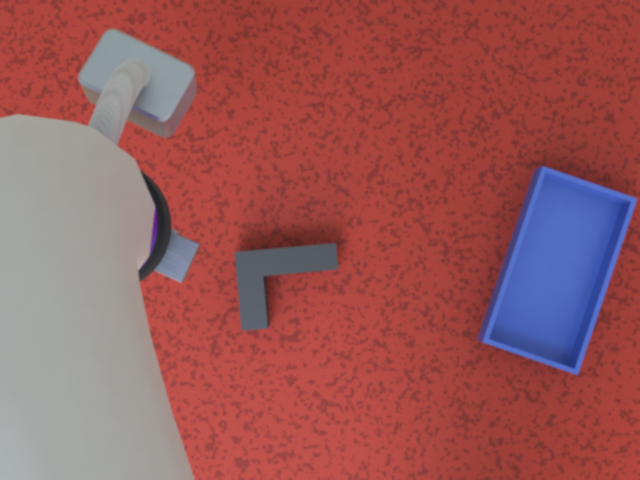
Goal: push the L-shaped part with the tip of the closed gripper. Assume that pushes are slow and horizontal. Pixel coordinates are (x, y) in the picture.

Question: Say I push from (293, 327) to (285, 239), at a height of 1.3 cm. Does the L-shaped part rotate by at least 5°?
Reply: Yes.
